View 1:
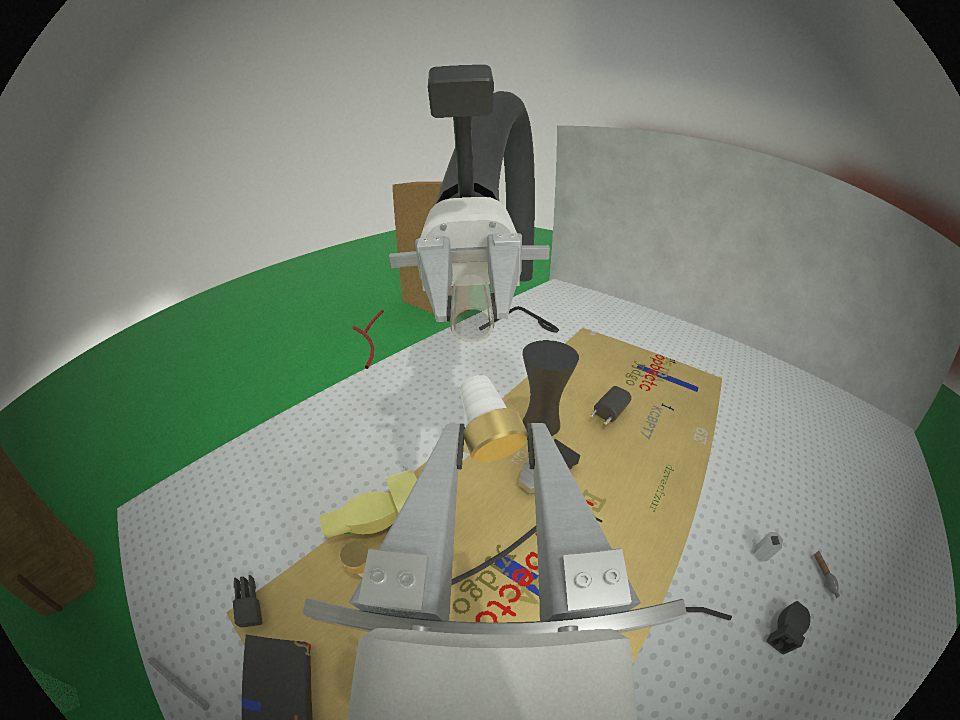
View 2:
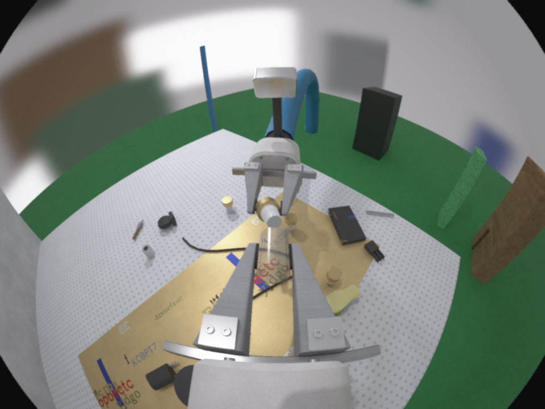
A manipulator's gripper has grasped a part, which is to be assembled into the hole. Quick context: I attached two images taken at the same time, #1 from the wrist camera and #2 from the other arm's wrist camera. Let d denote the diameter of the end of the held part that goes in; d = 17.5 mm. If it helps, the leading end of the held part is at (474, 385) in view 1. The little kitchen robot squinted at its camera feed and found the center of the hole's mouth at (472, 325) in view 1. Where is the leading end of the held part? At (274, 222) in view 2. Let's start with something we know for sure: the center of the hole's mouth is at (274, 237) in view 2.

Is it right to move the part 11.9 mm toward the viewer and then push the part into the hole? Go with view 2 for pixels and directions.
Not yet. Swing the part's tail end 16 degrees to the right and 12 degrees toward the viewer, pivoting on its leading end. Then make that move, and push it straight in.

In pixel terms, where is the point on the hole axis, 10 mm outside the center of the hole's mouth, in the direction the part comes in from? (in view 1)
(472, 337)

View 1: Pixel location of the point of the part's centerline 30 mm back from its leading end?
(498, 444)

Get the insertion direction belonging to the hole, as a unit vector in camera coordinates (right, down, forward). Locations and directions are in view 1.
[-0.04, -0.65, 0.76]

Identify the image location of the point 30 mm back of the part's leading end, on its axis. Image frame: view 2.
(266, 208)

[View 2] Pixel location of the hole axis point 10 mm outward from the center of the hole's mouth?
(274, 227)

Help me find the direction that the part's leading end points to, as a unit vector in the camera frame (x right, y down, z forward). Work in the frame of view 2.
[0.26, 0.42, -0.87]

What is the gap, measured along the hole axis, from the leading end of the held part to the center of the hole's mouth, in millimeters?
29.7 mm

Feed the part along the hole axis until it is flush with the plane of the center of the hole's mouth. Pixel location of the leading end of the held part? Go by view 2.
(274, 247)

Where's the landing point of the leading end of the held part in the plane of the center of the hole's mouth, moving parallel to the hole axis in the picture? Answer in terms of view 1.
(473, 344)
